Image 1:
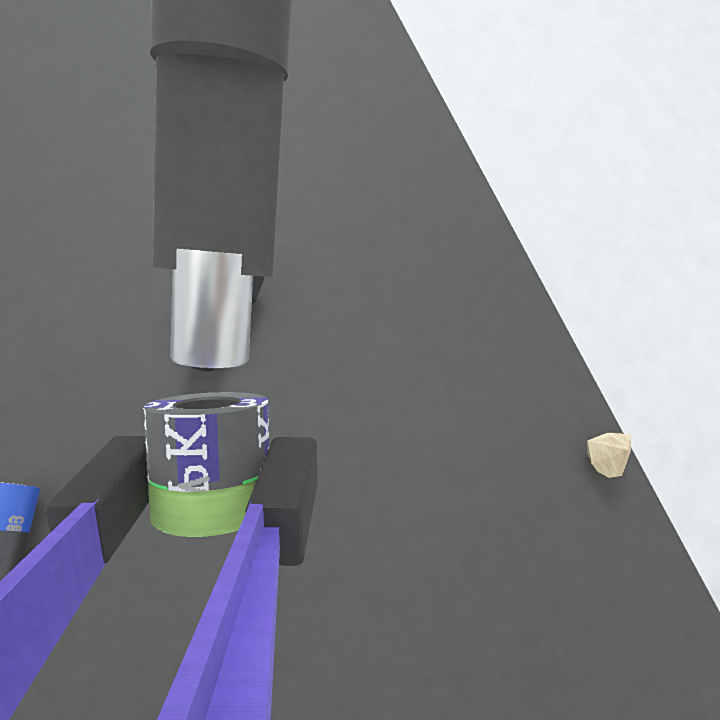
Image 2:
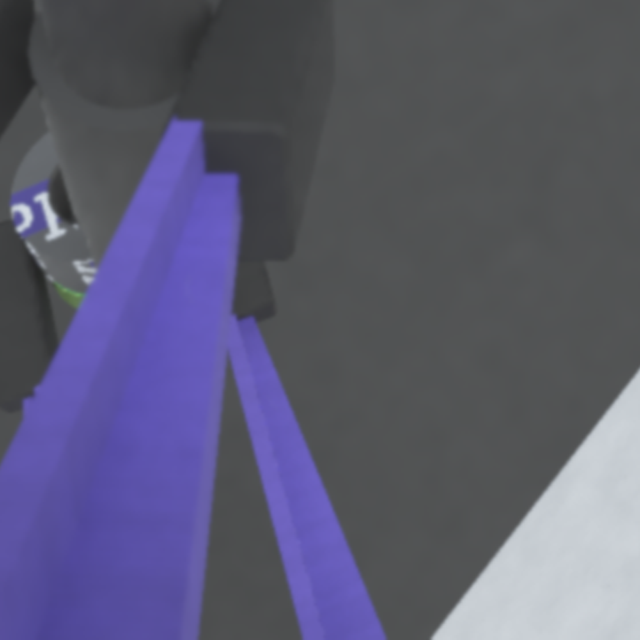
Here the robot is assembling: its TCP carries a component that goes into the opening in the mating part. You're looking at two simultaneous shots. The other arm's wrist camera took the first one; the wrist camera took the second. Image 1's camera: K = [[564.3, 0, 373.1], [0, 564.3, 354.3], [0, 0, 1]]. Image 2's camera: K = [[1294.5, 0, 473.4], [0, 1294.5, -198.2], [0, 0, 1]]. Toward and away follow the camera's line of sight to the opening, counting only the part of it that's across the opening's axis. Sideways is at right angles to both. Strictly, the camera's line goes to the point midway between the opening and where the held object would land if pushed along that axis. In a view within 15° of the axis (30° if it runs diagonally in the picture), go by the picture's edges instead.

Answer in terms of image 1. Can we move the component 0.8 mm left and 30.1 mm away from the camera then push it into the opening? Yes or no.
No. Tilt the component's rear end 4° left and 5° away from the camera, pivoting on its tip. Then make that move, and push it straight in.
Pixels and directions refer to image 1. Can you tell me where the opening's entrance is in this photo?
(207, 402)
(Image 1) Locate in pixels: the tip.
(210, 360)
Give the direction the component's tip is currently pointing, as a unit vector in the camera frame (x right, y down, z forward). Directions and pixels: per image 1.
[-0.08, 0.98, 0.17]
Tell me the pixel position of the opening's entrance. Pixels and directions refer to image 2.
(91, 184)
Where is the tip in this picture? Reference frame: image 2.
(177, 306)
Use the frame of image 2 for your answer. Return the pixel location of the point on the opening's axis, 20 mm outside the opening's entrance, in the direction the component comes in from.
(61, 125)
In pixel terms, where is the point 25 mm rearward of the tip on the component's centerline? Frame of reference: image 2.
(166, 238)
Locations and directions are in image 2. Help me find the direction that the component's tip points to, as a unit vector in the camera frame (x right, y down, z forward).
[-0.12, 0.63, 0.76]
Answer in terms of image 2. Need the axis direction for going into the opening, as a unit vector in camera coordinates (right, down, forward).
[-0.01, 0.65, 0.76]
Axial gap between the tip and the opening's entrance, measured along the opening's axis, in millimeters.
12.1 mm
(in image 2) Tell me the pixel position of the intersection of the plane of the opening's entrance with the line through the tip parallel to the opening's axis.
(191, 336)
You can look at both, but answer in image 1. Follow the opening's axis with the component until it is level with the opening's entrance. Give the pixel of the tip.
(213, 436)
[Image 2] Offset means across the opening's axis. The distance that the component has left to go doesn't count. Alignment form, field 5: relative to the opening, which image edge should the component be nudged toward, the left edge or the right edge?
Left edge
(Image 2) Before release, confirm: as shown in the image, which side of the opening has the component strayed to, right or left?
Right
